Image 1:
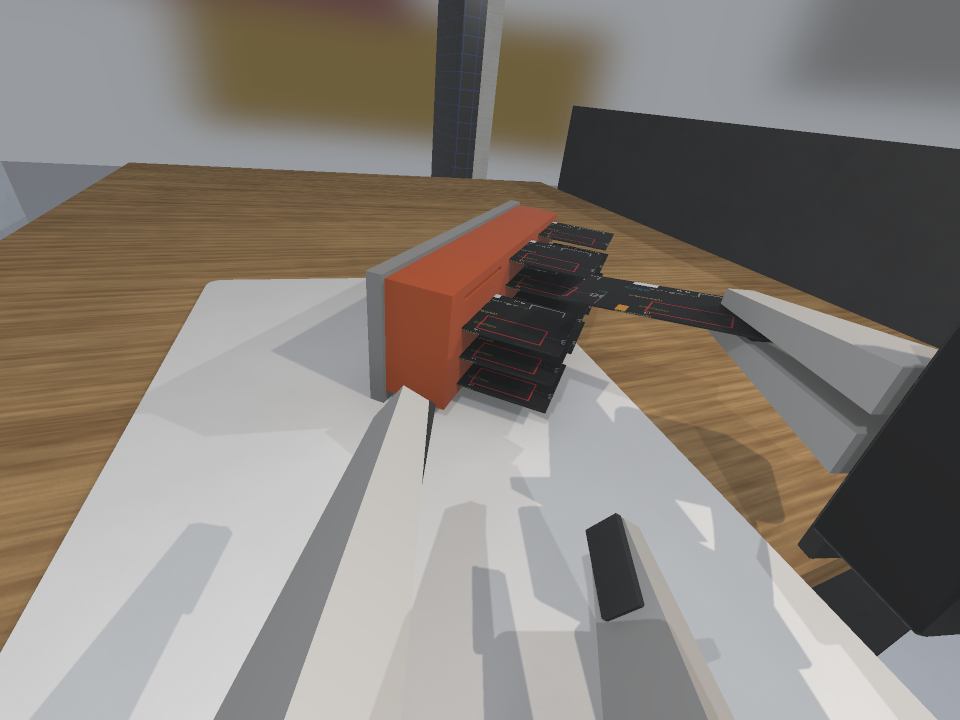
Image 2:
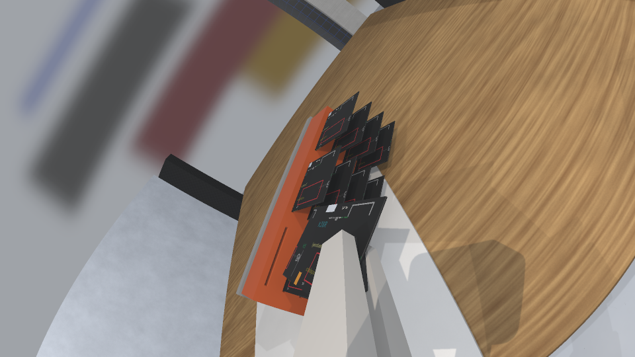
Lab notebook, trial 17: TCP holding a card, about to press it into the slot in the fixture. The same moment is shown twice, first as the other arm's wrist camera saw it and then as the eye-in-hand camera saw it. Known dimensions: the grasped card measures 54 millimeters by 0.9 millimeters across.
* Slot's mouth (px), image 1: [484, 281]
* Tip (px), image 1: [575, 285]
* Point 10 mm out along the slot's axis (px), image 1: [501, 285]
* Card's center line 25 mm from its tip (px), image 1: [623, 294]
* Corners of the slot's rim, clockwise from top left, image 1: [465, 296], [501, 266], [500, 269], [464, 300]
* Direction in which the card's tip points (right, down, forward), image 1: [-0.85, -0.25, 0.45]
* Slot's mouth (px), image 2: [276, 256]
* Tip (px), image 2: [299, 240]
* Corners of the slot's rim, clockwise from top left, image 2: [285, 227], [287, 228], [267, 285], [265, 284]
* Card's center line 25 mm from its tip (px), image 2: [311, 243]
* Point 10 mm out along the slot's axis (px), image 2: [281, 256]
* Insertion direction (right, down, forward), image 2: [-0.54, 0.25, 0.80]
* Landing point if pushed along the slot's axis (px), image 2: [274, 242]
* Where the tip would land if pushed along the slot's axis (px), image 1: [492, 266]
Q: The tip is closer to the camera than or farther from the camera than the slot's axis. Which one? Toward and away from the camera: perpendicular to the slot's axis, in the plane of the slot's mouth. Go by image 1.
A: Farther
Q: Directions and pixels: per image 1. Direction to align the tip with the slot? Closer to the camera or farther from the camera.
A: Closer
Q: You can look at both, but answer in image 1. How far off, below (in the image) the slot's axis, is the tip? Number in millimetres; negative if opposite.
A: -9.3
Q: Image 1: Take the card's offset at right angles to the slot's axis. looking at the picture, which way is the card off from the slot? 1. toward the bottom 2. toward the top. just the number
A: 2
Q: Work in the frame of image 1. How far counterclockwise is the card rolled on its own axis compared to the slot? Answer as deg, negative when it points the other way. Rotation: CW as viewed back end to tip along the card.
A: -3.3
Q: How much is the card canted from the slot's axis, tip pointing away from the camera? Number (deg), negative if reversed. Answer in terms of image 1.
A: 11.4
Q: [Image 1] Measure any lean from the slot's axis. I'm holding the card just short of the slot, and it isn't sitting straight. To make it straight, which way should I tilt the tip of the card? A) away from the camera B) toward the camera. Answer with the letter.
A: B
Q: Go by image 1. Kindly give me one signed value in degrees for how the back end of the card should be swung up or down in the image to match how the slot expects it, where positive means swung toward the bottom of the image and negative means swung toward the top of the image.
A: +2.7°
